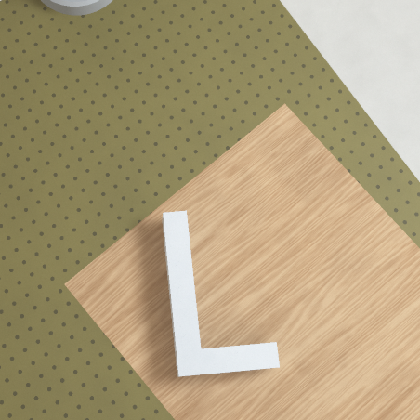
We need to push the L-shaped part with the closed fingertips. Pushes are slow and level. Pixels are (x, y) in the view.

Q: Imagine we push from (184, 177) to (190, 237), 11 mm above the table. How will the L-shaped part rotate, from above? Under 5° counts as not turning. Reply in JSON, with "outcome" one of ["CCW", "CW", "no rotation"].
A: {"outcome": "no rotation"}
